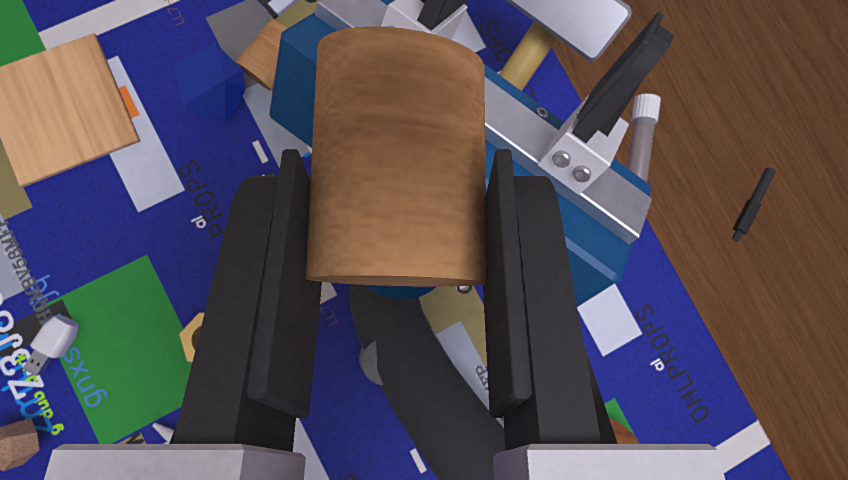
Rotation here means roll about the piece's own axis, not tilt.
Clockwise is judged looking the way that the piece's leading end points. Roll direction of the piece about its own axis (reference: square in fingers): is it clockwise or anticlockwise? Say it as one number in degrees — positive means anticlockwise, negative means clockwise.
-19

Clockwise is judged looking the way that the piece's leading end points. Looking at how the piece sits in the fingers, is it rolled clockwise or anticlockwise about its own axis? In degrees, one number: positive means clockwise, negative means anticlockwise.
19

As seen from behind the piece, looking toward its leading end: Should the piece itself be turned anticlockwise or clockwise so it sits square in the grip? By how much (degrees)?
Anticlockwise, 19°
